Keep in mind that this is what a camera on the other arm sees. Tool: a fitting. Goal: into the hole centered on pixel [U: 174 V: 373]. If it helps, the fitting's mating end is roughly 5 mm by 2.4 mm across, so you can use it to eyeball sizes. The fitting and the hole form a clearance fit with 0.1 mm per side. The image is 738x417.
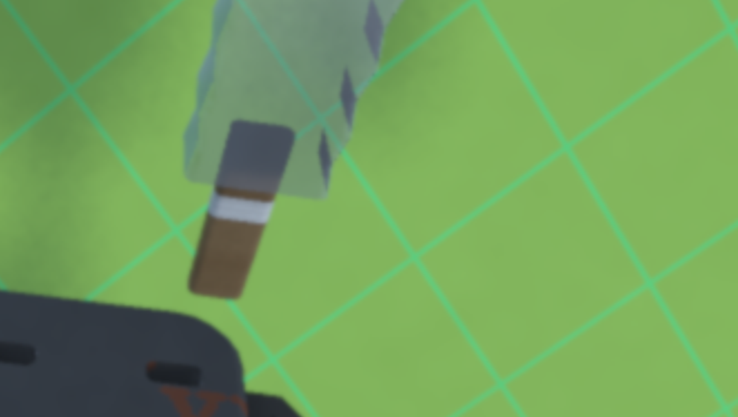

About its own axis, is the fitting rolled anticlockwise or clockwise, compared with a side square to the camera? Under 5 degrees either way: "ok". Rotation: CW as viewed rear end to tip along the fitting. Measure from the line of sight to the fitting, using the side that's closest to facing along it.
anticlockwise

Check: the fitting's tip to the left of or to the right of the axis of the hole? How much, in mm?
1.3 mm right

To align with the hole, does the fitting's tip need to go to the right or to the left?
left

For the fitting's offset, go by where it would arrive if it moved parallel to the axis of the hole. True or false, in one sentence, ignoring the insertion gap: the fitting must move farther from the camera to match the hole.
False, it must not move farther from the camera.

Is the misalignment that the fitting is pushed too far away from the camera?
Yes

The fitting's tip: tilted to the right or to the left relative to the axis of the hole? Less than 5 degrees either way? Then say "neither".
neither

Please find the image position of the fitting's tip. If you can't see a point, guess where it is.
(213, 289)

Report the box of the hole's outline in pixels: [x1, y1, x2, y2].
[145, 360, 203, 387]

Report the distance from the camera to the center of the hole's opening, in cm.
7.8 cm

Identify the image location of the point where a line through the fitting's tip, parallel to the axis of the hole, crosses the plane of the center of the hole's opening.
(202, 329)
